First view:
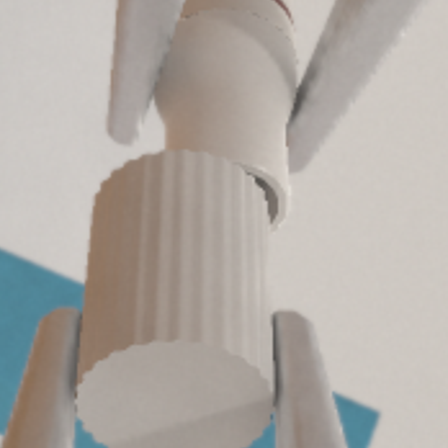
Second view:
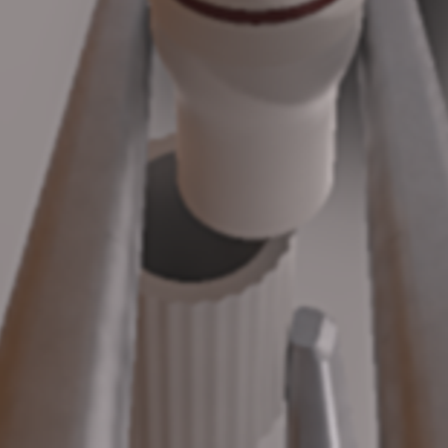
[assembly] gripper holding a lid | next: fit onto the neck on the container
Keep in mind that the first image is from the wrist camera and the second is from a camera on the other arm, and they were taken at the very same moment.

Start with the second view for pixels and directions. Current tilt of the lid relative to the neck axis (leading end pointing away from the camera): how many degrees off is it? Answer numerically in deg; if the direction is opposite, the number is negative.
0
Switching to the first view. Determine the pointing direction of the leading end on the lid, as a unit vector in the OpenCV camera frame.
[0.00, -0.61, 0.79]
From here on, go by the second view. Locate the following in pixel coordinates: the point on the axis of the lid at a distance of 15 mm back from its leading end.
[194, 314]
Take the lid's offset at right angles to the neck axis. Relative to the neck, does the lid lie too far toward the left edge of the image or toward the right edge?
It lies too far toward the left edge.
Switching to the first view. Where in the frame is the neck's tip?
[226, 206]
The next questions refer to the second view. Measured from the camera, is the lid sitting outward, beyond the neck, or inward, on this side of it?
Inward
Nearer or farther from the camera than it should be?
nearer
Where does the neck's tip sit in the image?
[255, 174]
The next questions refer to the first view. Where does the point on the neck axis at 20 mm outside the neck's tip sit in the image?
[229, 351]
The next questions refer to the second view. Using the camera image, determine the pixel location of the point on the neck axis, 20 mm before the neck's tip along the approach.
[254, 309]
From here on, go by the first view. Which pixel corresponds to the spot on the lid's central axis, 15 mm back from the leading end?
[177, 321]
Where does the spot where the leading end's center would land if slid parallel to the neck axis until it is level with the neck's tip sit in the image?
[180, 189]
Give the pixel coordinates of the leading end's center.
[180, 213]
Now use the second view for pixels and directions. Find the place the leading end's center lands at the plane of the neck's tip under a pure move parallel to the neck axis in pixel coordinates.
[193, 187]
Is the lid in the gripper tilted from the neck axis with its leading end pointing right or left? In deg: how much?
1 degree right
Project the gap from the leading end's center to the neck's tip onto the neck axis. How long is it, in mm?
4 mm
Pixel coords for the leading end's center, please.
[193, 213]
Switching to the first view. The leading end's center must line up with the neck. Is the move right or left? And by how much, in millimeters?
5 mm right
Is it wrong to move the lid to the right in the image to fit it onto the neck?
No
